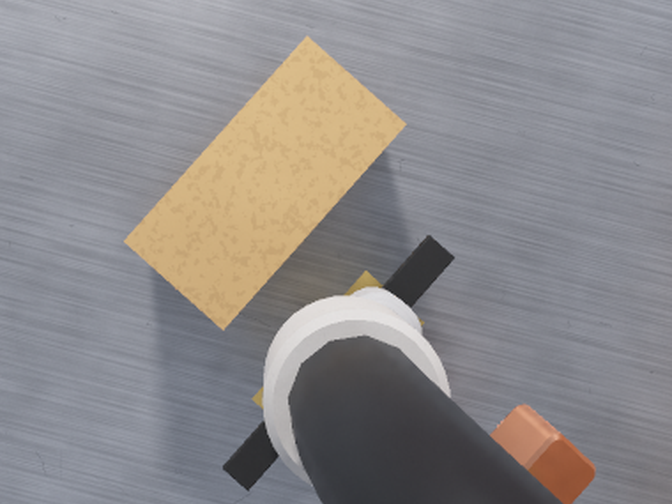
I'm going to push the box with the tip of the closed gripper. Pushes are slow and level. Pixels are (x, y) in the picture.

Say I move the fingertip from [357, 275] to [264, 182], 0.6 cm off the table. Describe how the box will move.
It slides along with almost no turn.
